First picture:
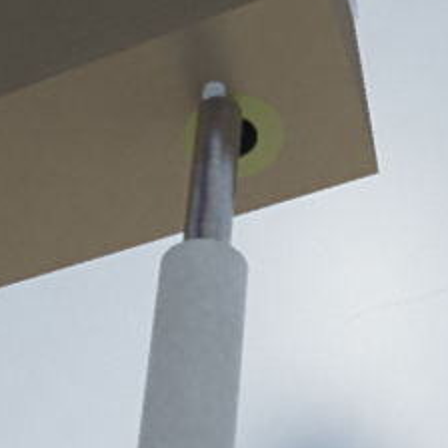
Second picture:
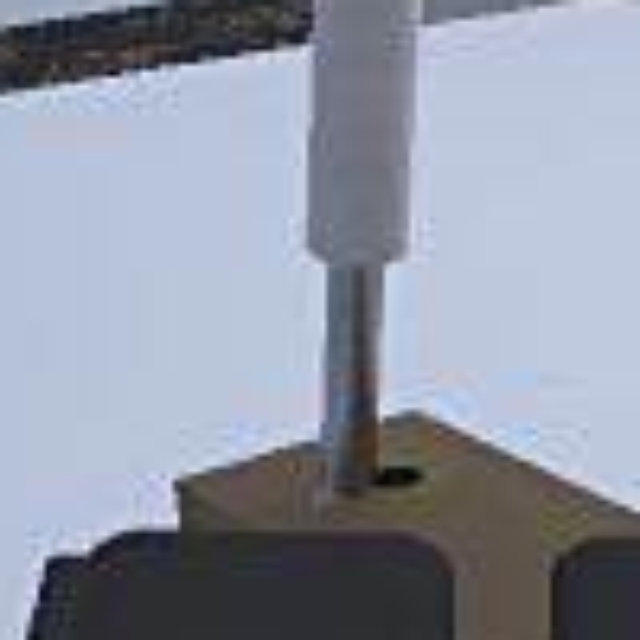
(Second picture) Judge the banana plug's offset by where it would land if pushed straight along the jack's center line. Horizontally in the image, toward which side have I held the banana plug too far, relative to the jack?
The left.
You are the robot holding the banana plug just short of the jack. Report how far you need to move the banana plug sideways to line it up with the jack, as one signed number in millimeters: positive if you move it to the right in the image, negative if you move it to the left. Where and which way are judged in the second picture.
+3 mm
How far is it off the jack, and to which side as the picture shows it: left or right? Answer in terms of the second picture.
3 mm to the left
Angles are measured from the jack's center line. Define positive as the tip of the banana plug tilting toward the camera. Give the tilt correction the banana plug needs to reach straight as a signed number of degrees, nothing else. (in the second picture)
4
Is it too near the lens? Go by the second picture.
Yes
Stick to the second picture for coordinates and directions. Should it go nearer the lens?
No
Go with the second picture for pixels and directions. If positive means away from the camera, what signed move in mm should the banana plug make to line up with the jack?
+2 mm
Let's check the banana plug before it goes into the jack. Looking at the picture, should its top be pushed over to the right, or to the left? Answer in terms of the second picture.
Left
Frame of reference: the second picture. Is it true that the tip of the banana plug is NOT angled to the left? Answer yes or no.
no
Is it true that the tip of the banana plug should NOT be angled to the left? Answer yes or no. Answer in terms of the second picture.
yes
